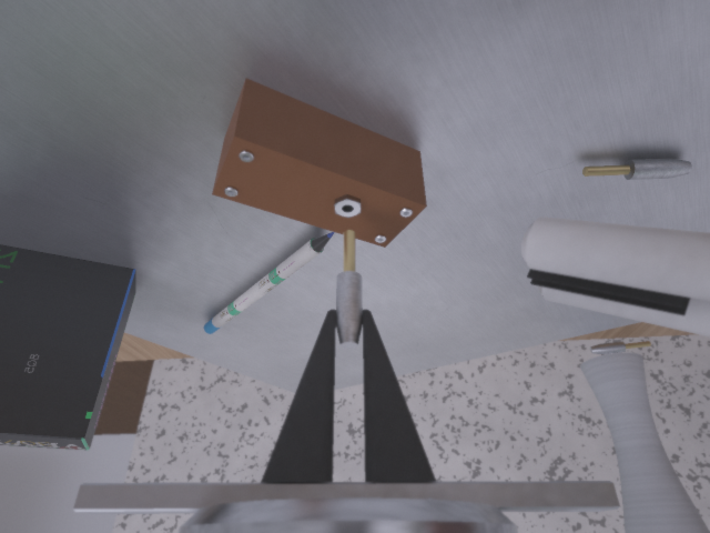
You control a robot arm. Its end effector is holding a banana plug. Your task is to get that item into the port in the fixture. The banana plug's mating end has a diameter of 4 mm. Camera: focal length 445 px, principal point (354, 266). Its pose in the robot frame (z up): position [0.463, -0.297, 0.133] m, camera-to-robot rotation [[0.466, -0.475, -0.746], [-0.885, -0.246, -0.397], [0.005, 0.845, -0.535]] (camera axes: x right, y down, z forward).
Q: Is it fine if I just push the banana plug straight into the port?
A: No. Move the banana plug 0.6 mm left and 1.9 mm away from the camera. Then guide it straight in.

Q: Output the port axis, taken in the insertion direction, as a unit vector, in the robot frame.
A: [0.00, 0.00, -1.00]

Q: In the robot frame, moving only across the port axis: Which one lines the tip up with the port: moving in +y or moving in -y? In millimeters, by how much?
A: 0.3 mm -y

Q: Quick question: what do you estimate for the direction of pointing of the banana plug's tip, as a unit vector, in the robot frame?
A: [0.00, 0.00, -1.00]

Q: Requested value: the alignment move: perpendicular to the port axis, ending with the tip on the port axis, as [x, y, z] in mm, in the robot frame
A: [-2.0, -0.3, 0.0]

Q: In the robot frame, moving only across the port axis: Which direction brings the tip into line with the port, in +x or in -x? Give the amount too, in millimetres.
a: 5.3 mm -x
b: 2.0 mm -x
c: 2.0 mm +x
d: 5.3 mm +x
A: b
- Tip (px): (349, 232)
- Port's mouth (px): (347, 208)
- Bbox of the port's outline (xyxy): [341, 204, 353, 212]
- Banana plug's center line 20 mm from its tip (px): (349, 283)
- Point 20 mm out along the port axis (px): (347, 255)
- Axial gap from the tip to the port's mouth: 11.9 mm
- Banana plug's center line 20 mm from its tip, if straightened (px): (349, 283)
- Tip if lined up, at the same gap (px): (347, 235)
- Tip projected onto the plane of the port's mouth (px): (349, 205)
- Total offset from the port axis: 2.0 mm
